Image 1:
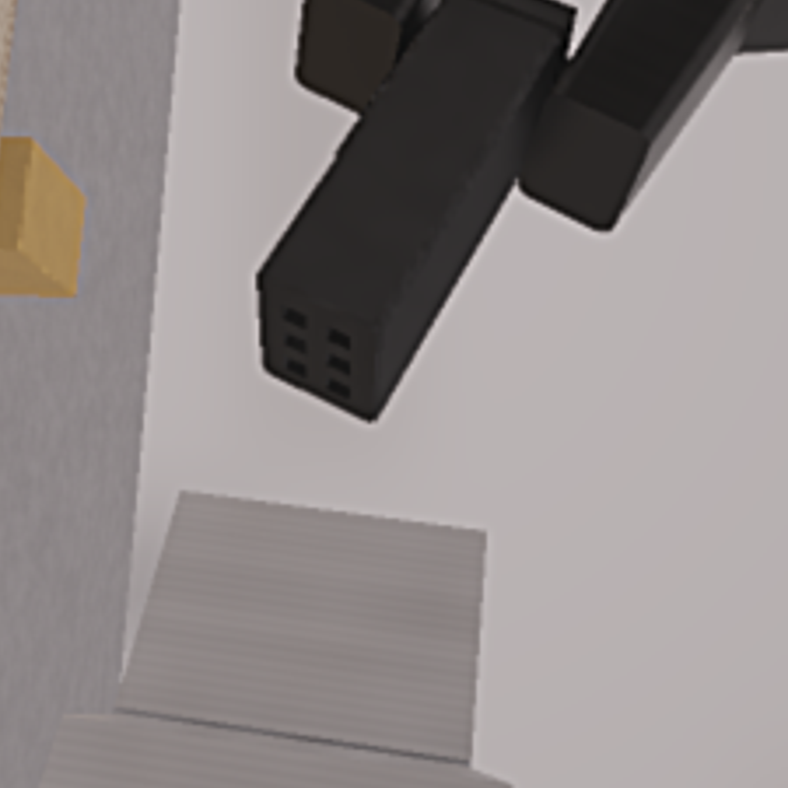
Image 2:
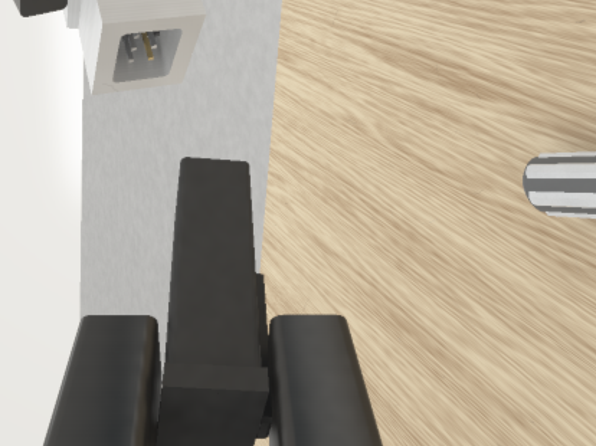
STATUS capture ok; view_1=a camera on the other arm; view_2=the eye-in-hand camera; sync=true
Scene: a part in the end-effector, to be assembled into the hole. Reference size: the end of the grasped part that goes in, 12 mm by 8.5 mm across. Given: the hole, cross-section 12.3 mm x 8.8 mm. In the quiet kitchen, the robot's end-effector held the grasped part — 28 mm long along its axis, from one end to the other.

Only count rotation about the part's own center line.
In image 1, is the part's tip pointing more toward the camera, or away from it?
Toward
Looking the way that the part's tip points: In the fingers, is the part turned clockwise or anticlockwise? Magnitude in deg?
Clockwise, 6°
